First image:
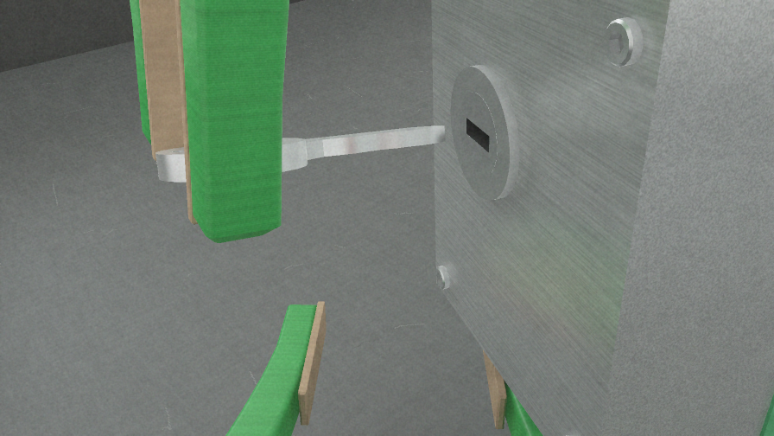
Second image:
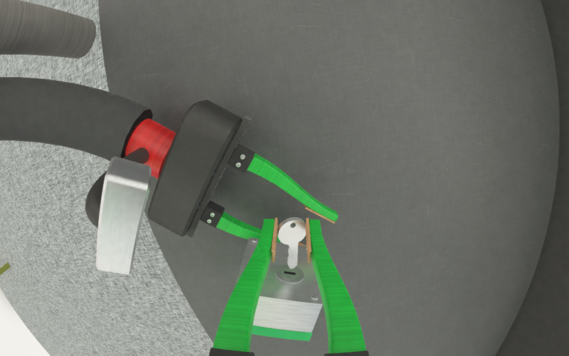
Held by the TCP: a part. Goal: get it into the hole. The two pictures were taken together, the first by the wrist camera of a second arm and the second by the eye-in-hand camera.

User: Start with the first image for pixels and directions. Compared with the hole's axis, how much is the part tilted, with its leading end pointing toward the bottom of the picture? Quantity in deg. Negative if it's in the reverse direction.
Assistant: 3
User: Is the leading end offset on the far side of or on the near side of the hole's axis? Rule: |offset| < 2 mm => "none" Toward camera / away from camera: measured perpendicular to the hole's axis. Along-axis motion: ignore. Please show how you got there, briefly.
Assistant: The first image: leading end at (440, 133), hole at (477, 134)
The second image: leading end at (291, 267), hole at (289, 273)
Let g be the gap along the axis, d the offset away from the first image's camera, and s the offset downward in the first image
s ≈ -1.4 mm
In the first image it looks 5.9 mm out along the axis: 0.92 g + 0.4 d = 5.9
In the second image it looks 0.2 mm across the axis (right is positive): 0.83 d - 0.56 s = 0.2
Solving: g = 6.7 mm, d = -0.7 mm
Answer: none
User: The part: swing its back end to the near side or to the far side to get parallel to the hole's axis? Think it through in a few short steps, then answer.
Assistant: If it were straight, the part would be seen about 69° from end-on
It's seen about 57° from end-on
Its back end leans 69 - 57 = 12° to the near side, so its leading end points to the far side
Answer: Far side
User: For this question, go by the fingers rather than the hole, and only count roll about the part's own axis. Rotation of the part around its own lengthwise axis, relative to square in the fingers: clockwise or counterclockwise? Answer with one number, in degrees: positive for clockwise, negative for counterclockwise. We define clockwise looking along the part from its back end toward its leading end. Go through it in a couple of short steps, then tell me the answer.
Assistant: Across its leading end, its midline runs from (440, 125) to (441, 141)
Square in the fingers, that would run from (441, 126) to (439, 140)
So it's rolled about 19° counterclockwise
Answer: -19
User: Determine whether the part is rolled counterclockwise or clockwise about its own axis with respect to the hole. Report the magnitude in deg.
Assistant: 19° counterclockwise
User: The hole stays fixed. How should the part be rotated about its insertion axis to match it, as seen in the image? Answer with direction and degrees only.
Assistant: clockwise 19 degrees
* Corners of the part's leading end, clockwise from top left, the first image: (436, 125), (444, 125), (445, 141), (437, 140)
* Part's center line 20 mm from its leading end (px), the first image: (329, 146)
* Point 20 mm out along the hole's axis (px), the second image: (294, 252)
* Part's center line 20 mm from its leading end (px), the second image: (291, 247)
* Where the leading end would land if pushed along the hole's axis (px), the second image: (289, 274)
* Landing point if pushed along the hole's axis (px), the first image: (477, 126)
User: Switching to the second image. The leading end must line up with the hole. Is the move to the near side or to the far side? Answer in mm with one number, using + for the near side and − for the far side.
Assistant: -1.5
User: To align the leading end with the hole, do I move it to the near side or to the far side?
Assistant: Far side
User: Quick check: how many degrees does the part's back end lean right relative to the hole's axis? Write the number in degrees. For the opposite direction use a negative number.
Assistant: -9
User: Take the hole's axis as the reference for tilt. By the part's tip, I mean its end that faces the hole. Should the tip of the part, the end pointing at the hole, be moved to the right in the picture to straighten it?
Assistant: No
